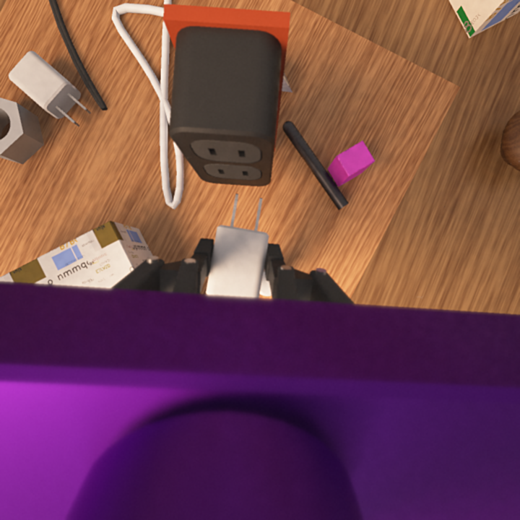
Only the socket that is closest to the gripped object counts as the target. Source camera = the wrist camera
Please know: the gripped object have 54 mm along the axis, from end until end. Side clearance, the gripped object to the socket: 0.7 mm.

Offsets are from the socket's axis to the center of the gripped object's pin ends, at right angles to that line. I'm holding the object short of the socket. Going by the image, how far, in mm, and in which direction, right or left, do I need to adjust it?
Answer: 9 mm, left

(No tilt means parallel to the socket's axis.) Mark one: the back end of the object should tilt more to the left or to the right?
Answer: right

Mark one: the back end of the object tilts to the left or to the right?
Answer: left

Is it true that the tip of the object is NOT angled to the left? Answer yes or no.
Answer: yes
